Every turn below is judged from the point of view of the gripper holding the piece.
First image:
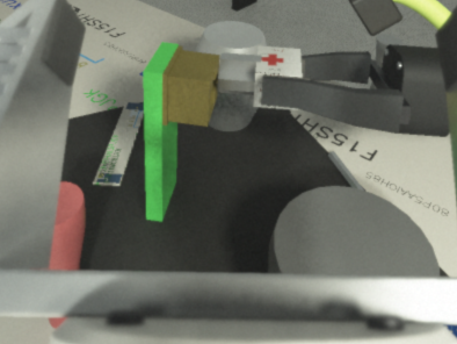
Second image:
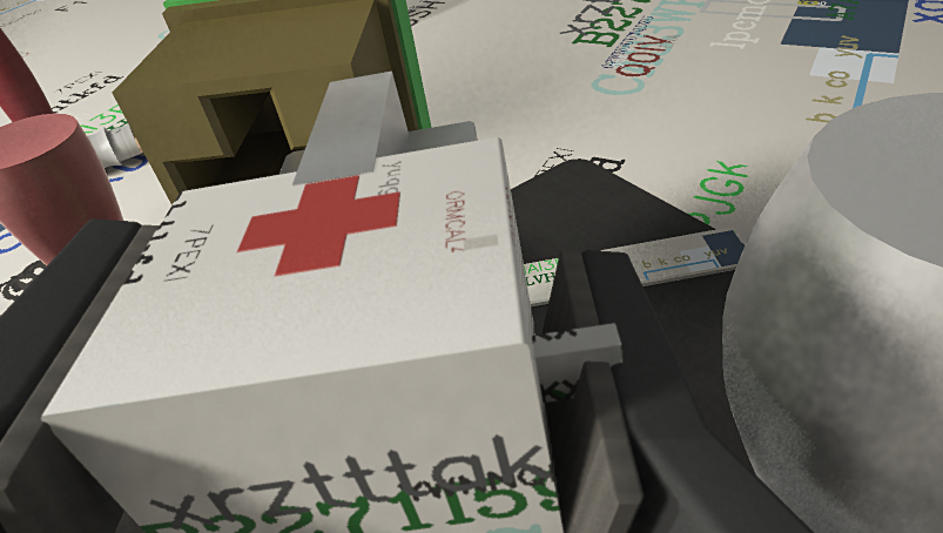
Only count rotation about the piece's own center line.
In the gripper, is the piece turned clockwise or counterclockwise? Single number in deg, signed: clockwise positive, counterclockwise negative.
-15.9
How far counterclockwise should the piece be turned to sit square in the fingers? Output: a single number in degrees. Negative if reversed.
-15.9
